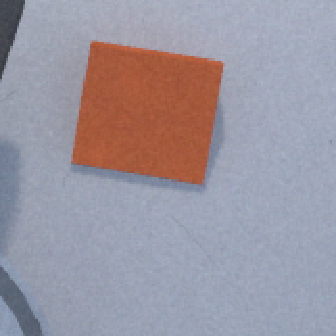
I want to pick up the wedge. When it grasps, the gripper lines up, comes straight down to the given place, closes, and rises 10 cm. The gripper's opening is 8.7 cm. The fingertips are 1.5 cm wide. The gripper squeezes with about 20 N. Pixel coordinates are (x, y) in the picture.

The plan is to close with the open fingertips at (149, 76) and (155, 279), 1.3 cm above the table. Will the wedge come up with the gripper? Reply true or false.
false
